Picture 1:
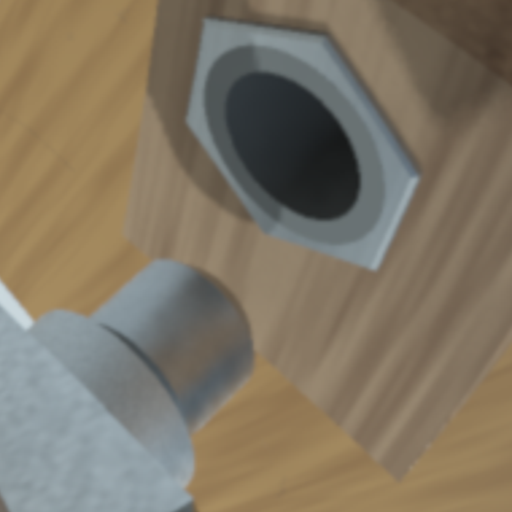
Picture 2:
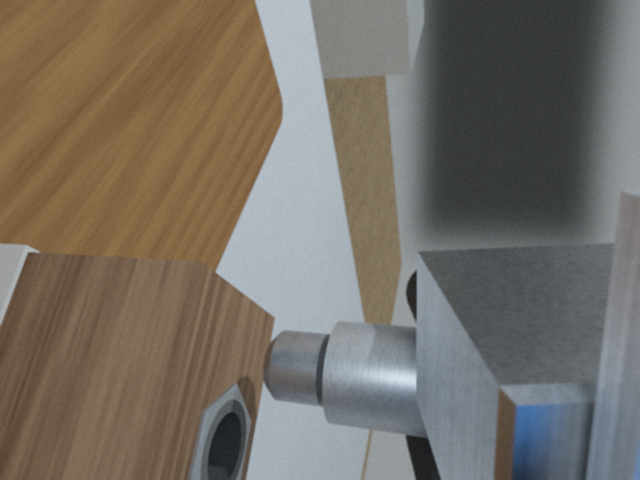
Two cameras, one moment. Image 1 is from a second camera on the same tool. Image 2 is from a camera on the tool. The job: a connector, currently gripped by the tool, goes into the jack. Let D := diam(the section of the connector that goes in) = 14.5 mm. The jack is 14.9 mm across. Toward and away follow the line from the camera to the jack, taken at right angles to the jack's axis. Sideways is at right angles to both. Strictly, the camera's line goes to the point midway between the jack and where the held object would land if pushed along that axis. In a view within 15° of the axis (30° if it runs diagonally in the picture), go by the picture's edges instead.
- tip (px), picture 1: [211, 309]
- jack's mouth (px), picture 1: [291, 147]
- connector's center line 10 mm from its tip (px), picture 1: [142, 374]
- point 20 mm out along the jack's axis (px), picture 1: [143, 286]
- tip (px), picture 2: [272, 363]
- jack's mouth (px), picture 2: [225, 450]
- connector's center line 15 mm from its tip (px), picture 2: [341, 371]
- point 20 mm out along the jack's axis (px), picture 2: [319, 466]
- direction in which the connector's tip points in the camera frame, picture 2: [-0.96, -0.04, 0.29]
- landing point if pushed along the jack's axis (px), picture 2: [242, 360]
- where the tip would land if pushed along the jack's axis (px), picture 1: [254, 267]
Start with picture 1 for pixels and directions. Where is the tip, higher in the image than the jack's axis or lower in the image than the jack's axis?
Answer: lower
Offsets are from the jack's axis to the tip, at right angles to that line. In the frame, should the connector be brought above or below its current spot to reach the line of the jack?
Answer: Above
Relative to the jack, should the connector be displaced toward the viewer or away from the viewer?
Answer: Toward the viewer
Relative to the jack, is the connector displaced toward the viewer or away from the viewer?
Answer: Away from the viewer
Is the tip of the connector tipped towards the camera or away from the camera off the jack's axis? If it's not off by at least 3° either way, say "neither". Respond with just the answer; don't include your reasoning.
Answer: neither
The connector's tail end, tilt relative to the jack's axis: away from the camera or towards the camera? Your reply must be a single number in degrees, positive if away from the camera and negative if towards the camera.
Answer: 0
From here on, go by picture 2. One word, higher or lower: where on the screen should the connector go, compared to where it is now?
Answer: lower
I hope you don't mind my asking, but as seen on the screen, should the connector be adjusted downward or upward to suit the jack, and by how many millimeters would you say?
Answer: Downward, 18 mm
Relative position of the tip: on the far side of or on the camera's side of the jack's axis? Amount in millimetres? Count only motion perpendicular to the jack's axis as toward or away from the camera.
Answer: 0 mm
